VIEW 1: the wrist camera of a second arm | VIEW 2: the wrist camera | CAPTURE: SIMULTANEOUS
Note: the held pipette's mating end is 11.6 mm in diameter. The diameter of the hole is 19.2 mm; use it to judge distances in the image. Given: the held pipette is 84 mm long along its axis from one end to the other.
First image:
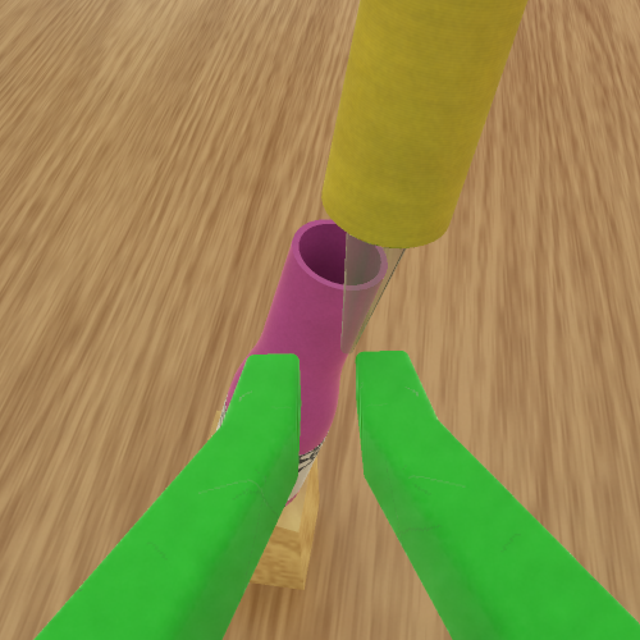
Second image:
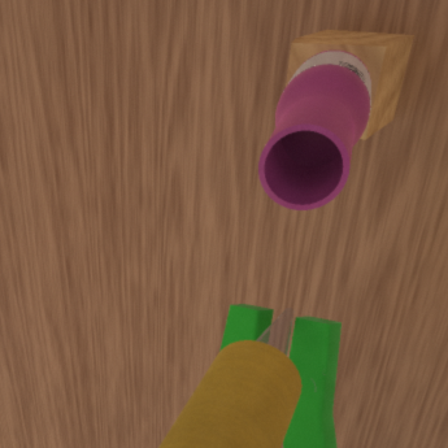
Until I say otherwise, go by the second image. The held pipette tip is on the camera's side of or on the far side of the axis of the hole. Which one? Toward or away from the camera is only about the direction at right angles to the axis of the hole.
far side

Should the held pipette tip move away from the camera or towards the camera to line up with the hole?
towards

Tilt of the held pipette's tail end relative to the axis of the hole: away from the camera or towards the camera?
towards

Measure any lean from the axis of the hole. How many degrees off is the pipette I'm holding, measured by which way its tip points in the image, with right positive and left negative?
6°

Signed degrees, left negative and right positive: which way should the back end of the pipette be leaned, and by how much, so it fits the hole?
+6°
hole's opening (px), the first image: (340, 253)
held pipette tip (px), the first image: (346, 349)
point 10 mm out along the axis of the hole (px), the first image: (353, 221)
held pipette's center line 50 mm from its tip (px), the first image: (411, 110)
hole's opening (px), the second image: (302, 169)
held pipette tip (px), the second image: (289, 311)
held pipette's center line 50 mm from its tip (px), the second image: (233, 424)
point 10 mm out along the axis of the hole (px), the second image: (298, 182)
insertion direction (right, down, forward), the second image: [0.35, -0.51, 0.78]
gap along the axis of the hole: 0.0102 m
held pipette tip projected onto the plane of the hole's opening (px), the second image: (294, 292)
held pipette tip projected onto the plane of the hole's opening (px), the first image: (332, 381)

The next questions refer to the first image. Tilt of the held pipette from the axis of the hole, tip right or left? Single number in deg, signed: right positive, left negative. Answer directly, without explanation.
6

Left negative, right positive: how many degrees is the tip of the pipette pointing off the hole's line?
6°
